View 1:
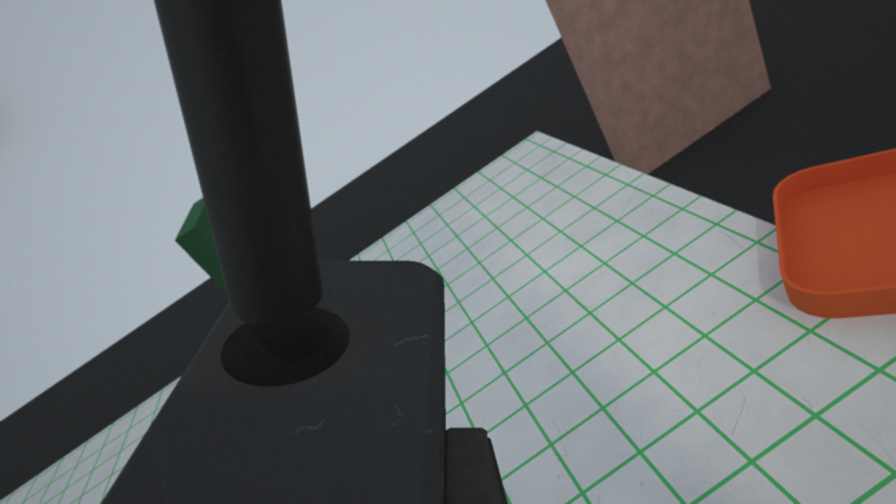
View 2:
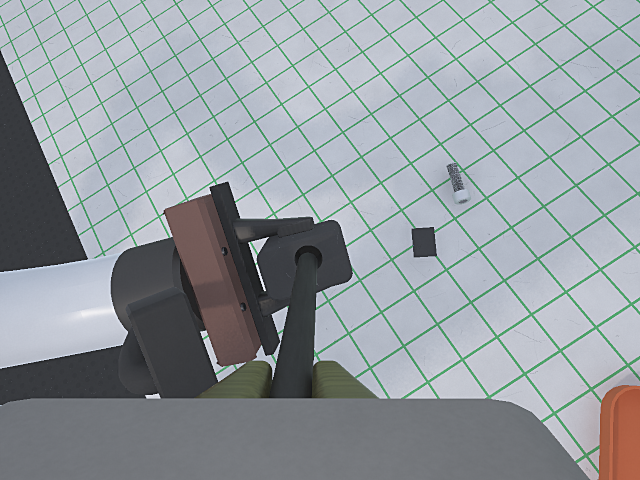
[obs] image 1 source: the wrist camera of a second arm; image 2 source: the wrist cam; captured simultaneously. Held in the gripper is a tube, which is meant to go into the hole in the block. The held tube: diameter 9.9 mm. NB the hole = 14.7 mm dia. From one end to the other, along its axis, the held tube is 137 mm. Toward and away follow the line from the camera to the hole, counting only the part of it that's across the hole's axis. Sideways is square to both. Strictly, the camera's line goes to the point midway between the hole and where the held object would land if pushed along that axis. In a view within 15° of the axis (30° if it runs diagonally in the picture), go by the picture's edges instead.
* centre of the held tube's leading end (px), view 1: [277, 297]
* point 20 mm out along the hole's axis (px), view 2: [307, 269]
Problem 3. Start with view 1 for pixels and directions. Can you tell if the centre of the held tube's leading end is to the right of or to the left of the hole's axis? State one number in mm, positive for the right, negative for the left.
-0.1
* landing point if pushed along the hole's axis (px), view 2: [308, 258]
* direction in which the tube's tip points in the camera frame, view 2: [0.00, -0.21, 0.98]
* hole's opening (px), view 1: [286, 342]
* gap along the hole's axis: 6.5 mm
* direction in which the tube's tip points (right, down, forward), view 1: [0.00, 0.87, 0.50]
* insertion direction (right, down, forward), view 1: [0.00, 0.87, 0.50]
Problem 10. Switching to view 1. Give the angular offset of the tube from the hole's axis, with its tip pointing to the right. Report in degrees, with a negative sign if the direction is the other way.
0
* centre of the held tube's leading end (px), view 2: [307, 262]
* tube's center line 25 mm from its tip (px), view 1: [232, 62]
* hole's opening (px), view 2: [308, 258]
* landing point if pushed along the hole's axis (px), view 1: [286, 343]
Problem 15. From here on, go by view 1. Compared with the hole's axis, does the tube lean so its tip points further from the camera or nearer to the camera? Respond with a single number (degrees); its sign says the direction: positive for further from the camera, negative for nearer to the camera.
0
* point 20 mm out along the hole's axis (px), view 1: [255, 183]
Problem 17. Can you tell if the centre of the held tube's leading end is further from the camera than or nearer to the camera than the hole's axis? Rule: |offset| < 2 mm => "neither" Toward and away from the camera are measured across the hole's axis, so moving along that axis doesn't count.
neither
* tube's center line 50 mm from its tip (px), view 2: [303, 294]
